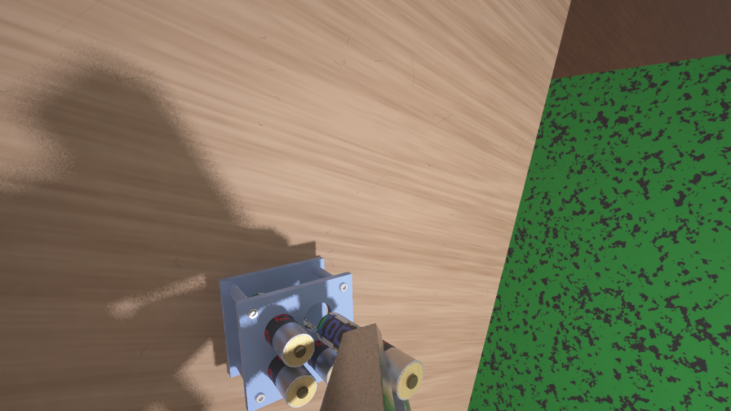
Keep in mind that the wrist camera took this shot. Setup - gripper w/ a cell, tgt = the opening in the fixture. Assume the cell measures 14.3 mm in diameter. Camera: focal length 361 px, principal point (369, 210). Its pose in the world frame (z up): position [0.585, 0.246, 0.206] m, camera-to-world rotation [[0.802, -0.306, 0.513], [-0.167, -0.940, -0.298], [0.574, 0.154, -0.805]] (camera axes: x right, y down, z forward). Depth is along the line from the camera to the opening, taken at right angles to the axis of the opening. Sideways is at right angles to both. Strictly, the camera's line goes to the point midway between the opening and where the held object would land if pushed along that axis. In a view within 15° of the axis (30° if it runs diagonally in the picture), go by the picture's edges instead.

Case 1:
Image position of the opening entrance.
(318, 317)
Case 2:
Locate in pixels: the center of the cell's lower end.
(329, 327)
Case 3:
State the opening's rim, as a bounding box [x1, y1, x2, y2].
[304, 302, 331, 332]
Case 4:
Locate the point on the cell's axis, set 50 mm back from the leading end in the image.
(411, 380)
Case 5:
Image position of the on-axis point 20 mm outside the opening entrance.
(339, 335)
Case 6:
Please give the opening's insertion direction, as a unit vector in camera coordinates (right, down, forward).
[-0.57, -0.15, 0.80]
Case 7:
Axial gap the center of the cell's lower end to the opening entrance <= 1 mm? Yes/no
no
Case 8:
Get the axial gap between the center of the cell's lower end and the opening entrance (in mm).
11.0 mm
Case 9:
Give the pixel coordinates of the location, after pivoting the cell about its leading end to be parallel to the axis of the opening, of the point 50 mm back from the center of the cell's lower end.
(399, 387)
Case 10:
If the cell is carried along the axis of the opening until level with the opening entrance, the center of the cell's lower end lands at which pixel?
(318, 317)
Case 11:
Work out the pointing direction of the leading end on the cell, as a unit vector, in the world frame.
[-0.10, 0.02, -0.99]
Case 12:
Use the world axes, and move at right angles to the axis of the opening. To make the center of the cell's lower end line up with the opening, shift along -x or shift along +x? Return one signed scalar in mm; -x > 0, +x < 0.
0.1
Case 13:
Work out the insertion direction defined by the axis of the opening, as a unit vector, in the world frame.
[0.00, 0.00, -1.00]
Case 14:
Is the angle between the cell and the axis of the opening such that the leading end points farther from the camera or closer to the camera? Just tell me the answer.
closer
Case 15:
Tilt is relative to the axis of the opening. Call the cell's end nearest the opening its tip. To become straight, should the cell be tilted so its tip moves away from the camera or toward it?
It should be tilted so its tip moves away from the camera.
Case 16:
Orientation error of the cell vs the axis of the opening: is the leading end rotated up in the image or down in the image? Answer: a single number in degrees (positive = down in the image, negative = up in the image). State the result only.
4.7
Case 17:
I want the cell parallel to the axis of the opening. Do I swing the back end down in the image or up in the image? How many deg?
down, 4.7 deg
